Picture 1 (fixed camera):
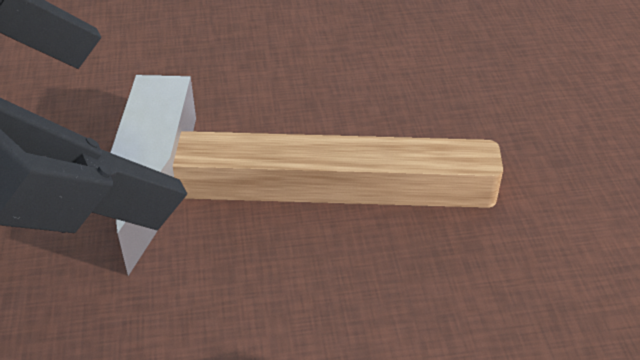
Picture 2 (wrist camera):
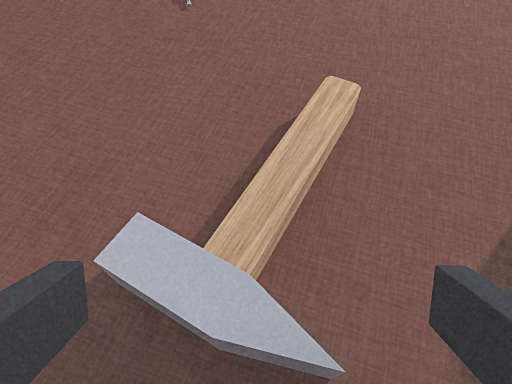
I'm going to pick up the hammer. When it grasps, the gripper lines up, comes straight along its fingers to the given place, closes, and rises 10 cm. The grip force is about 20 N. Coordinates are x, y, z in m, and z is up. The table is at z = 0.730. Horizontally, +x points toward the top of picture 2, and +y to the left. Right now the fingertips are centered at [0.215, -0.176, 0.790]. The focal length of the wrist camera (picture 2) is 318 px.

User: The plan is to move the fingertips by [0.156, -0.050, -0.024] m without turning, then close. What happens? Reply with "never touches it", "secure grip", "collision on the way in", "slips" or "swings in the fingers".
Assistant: never touches it

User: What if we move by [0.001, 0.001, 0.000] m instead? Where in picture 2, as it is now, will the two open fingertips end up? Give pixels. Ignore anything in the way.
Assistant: [84, 287] and [427, 291]
